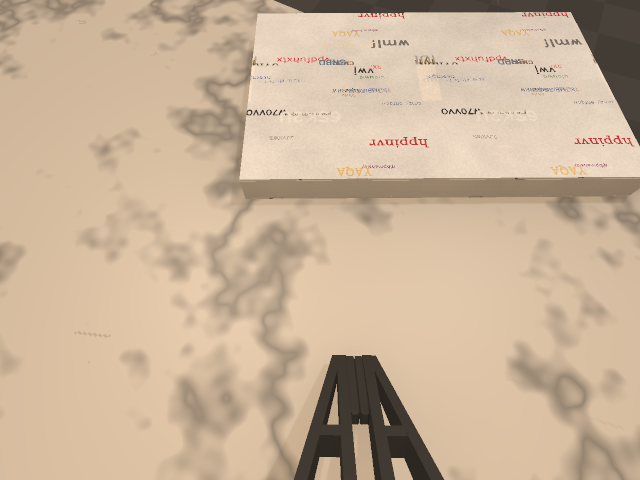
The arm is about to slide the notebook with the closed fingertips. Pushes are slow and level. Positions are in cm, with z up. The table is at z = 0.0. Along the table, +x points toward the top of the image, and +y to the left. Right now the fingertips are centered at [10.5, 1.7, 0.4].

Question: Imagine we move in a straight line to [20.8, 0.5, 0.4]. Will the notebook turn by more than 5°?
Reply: Yes.

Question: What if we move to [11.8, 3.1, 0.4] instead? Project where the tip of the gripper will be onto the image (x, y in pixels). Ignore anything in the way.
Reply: [306, 318]
